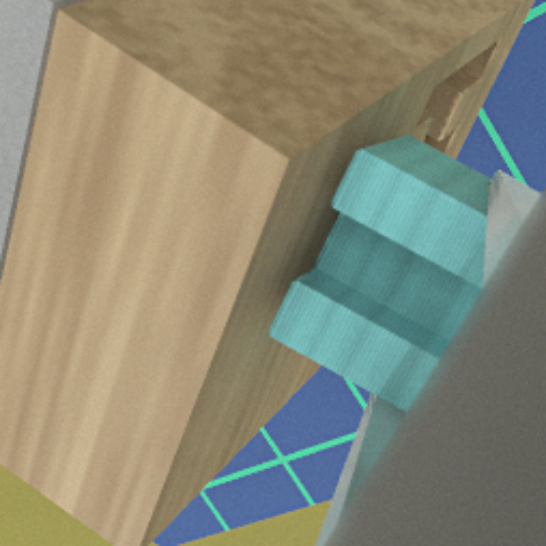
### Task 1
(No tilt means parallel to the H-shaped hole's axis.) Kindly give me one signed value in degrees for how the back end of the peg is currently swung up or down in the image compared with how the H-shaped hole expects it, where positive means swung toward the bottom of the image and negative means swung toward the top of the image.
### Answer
-4°
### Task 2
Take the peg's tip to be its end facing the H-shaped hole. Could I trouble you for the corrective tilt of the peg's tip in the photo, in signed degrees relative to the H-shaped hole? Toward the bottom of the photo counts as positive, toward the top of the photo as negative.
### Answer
-4°
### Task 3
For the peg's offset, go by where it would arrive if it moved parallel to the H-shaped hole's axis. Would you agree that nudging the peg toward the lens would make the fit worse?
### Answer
Yes
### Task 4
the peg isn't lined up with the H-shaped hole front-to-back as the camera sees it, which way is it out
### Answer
forward, toward the camera
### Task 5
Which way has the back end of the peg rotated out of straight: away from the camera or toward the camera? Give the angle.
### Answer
Away from the camera, 3°
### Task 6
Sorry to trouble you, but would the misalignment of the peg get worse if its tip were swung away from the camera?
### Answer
No
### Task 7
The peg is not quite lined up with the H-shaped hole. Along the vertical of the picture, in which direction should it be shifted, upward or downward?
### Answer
Upward
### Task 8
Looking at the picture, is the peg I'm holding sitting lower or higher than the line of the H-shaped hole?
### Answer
lower
